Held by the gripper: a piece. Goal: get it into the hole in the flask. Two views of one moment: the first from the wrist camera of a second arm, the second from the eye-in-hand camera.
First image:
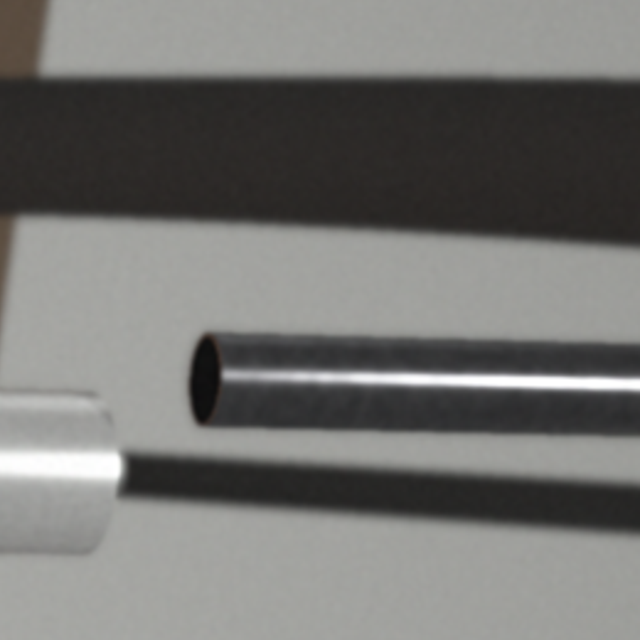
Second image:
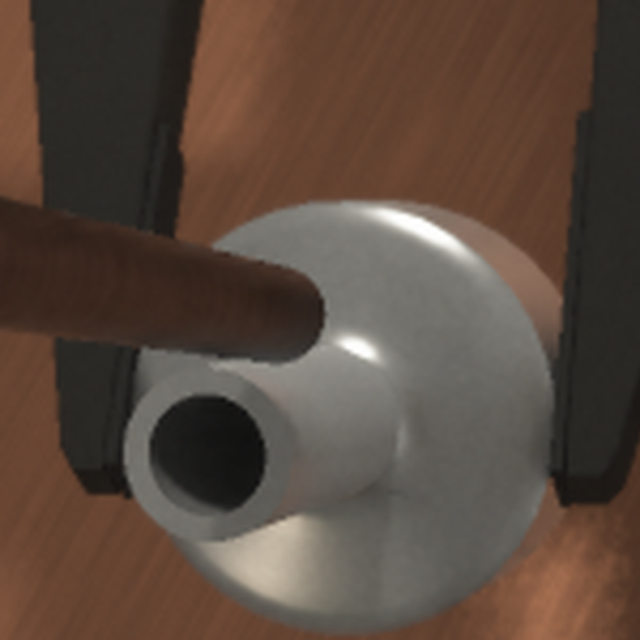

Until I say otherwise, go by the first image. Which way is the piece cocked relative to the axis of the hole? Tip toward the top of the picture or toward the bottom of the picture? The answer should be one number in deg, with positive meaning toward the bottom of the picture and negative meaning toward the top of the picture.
+1
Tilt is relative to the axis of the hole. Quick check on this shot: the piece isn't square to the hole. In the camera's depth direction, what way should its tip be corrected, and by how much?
Toward the camera, 5°
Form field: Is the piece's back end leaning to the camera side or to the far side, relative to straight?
The back end leans 5° to the camera side.
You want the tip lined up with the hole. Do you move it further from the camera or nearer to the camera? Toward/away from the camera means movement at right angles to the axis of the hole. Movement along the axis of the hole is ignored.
Further
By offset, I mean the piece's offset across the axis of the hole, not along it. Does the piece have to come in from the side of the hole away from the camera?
No
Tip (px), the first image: (204, 380)
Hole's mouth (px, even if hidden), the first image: (85, 473)
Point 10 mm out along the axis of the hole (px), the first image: (211, 476)
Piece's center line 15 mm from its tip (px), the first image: (416, 385)
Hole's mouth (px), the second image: (206, 455)
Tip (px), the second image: (277, 315)
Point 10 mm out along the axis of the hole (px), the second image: (160, 467)
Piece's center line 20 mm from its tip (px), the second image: (186, 298)
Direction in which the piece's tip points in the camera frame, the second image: [0.39, 0.04, 0.92]
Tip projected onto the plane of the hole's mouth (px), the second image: (295, 312)
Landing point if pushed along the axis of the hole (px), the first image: (143, 377)
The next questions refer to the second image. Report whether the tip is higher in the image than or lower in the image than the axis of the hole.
Higher
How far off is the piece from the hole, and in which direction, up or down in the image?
8 mm up
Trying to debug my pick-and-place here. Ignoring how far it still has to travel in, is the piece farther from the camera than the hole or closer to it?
Closer
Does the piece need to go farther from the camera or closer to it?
Farther from the camera, by 8 mm.
